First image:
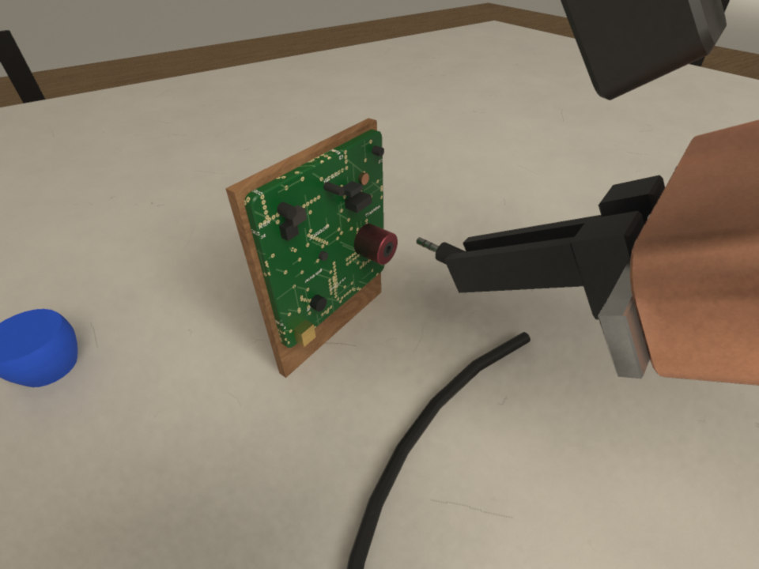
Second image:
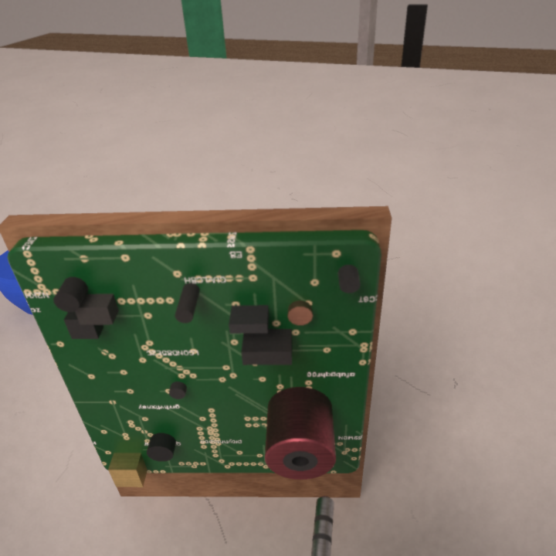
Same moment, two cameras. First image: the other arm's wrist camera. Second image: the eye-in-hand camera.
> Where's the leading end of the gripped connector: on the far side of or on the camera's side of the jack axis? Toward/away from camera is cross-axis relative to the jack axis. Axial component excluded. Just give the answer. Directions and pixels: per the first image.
Camera's side
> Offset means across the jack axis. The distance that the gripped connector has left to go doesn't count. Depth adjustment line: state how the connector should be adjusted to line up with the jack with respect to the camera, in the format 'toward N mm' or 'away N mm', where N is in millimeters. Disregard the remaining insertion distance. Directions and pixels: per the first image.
away 1.7 mm
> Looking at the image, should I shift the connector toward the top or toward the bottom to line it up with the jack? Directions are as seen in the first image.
Shift it toward the bottom of the image.
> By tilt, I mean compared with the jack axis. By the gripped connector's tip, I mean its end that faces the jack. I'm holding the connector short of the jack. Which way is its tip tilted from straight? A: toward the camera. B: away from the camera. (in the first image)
B
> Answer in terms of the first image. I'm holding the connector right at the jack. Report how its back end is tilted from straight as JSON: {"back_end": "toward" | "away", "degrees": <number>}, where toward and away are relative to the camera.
{"back_end": "toward", "degrees": 8}
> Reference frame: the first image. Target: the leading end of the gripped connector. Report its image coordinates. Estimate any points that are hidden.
x=417, y=240
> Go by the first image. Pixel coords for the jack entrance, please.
x=388, y=249
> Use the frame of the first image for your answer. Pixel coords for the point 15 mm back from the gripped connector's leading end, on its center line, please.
x=443, y=252
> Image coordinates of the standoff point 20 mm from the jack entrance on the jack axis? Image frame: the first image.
x=422, y=264
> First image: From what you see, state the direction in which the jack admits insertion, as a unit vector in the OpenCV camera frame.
[-0.80, -0.39, 0.46]
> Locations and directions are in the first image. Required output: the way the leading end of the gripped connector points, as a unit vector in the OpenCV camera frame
[-0.71, -0.42, 0.56]
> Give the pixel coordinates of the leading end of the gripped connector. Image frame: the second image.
x=325, y=499
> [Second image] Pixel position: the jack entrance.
x=300, y=461
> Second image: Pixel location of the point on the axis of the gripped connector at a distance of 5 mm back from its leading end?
x=323, y=524
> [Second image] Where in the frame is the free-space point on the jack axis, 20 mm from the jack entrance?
x=301, y=552
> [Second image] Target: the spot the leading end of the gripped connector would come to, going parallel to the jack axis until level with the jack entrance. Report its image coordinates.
x=322, y=440
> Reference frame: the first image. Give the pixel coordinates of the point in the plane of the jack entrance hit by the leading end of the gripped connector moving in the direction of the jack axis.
x=394, y=230
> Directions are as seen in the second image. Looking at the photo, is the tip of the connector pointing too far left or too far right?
It's pointing too far right.
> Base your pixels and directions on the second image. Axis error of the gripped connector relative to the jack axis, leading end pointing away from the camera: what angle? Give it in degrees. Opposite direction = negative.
3
